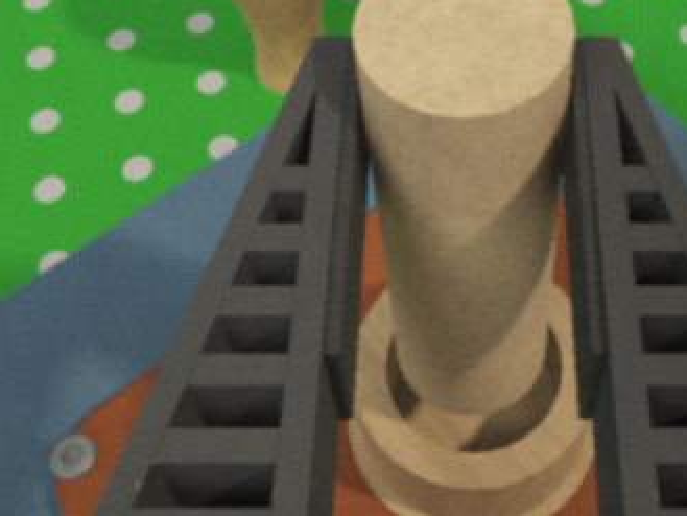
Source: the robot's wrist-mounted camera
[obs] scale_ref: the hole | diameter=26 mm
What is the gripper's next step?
It's lined up and straight, so guide it straight in.
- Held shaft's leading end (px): [471, 342]
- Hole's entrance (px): [474, 363]
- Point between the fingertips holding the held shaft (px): [465, 81]
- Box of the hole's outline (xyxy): [385, 282, 561, 452]
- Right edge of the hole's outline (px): [562, 363]
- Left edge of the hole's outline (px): [385, 363]
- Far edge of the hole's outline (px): [473, 282]
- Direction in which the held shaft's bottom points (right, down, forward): [0.01, 0.65, 0.76]
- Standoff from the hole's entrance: 10 mm
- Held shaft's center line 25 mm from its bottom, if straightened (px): [470, 255]
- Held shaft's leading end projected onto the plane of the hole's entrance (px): [471, 372]
